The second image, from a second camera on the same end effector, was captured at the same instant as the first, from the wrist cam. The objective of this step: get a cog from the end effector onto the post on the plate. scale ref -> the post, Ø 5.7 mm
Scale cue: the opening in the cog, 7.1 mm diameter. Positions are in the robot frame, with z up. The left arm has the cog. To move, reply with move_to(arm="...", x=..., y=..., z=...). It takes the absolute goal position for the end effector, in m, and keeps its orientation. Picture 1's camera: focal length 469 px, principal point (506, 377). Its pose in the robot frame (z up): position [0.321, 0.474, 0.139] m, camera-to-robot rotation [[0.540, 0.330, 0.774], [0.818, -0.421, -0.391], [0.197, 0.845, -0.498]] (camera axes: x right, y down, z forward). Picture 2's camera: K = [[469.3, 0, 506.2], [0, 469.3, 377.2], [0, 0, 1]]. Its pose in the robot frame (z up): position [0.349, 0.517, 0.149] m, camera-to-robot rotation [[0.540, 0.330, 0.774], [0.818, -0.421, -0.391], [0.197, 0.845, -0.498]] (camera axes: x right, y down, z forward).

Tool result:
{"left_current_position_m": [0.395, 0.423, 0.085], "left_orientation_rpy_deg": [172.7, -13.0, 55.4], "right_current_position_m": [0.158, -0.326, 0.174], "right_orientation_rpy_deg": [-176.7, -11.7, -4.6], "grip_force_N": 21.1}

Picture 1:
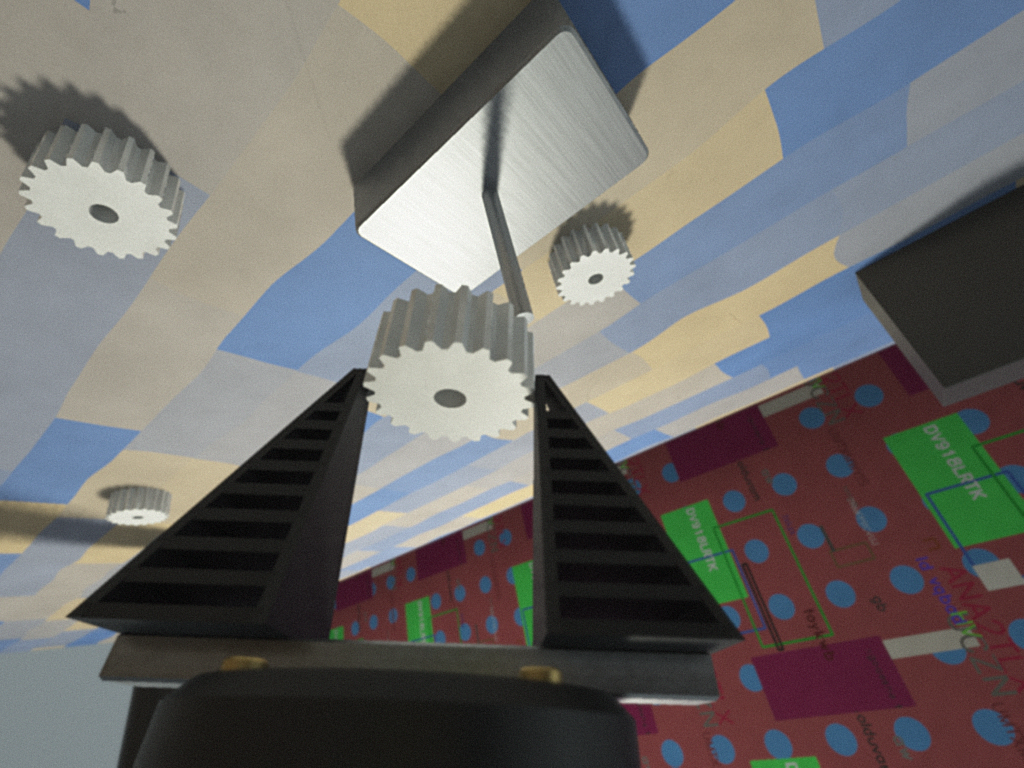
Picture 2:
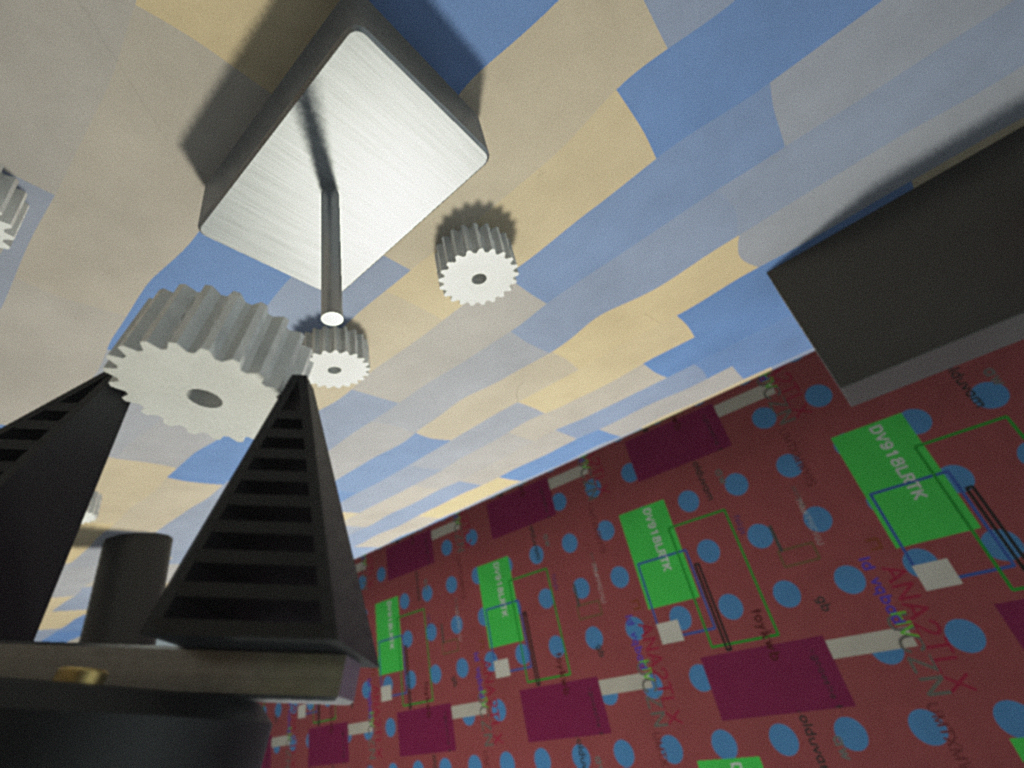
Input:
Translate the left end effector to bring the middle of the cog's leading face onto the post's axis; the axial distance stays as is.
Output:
move_to(arm="left", x=0.416, y=0.433, z=0.085)
